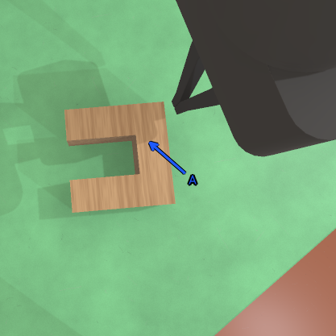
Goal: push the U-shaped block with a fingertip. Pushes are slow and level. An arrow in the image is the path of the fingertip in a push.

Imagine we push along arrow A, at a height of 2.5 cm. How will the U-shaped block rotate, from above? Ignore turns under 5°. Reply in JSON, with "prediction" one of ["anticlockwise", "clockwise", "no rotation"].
{"prediction": "anticlockwise"}
